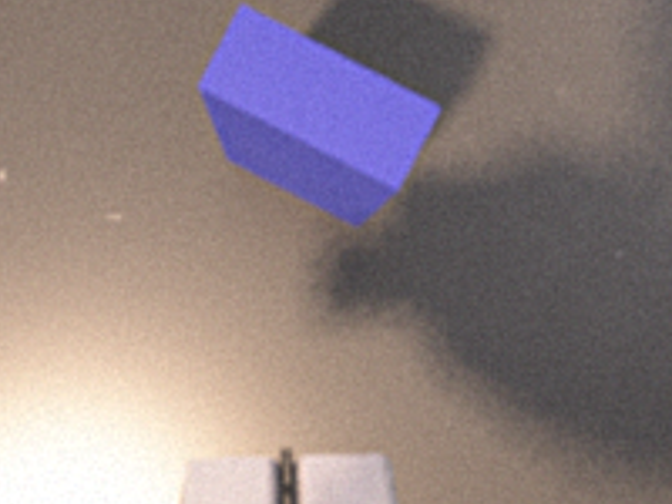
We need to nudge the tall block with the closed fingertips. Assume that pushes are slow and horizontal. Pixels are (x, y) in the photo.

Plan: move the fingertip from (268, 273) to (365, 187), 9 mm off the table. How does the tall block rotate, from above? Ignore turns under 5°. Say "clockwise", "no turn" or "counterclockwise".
counterclockwise
